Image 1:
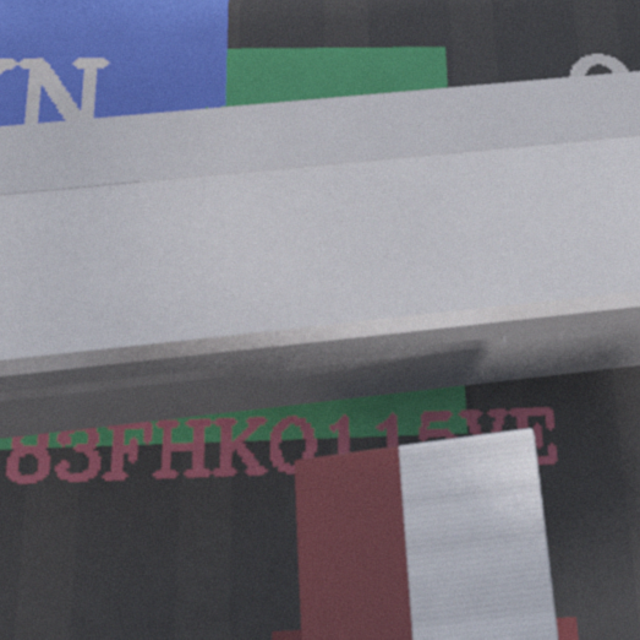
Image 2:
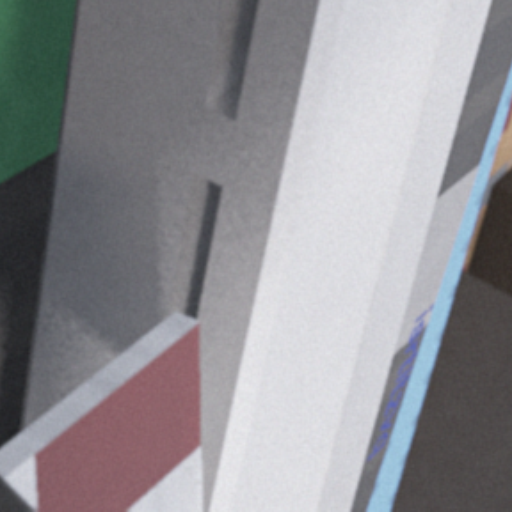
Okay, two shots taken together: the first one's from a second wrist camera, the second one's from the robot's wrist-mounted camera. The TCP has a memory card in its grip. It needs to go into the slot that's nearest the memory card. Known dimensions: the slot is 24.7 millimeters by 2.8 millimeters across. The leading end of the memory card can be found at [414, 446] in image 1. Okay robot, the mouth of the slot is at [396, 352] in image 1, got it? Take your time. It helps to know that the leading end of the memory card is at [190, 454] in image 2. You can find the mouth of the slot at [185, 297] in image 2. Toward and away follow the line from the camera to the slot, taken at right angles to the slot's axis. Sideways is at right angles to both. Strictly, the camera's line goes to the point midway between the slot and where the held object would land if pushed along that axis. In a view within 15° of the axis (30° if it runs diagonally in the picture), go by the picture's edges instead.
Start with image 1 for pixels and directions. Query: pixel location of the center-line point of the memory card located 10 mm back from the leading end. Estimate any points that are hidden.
[421, 546]
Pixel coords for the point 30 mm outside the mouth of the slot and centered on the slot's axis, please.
[431, 626]
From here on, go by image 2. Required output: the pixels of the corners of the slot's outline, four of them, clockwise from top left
[193, 170], [222, 187], [178, 414], [151, 397]
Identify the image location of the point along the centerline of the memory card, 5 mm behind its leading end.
[151, 489]
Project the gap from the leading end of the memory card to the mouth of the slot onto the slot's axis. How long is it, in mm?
13.9 mm
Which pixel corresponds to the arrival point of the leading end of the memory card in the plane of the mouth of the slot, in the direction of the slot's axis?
[292, 360]
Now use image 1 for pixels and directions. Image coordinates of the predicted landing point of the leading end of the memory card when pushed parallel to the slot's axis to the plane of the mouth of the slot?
[397, 318]
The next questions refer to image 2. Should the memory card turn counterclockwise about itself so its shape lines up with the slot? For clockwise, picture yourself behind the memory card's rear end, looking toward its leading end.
No
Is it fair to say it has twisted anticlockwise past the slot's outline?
Yes
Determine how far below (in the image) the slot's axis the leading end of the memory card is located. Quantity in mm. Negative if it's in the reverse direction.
+9.2
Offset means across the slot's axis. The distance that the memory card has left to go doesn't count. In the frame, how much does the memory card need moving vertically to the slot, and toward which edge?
9.2 mm, toward the top edge
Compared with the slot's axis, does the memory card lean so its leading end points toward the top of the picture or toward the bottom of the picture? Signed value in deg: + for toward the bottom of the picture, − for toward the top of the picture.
+1
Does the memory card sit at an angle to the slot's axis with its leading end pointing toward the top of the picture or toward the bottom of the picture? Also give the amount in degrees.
Down, 1 degree
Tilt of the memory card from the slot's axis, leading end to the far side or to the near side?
Far side
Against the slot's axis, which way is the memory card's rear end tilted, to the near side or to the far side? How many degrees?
Near side, 3 degrees
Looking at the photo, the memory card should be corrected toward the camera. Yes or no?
No
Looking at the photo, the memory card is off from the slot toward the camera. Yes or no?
Yes
